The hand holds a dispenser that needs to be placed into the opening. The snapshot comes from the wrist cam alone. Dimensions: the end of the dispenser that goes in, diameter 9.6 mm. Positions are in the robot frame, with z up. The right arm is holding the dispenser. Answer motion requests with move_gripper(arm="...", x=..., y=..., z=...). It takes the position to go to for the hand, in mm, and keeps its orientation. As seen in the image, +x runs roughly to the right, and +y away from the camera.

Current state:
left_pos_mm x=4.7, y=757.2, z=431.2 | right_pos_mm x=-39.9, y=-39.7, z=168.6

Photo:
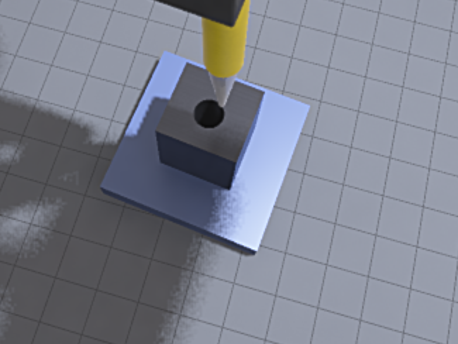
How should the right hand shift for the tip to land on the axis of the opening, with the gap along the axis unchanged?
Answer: move_gripper(arm="right", x=-43.6, y=-37.6, z=168.6)
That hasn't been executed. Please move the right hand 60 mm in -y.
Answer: move_gripper(arm="right", x=-39.9, y=-99.7, z=168.6)
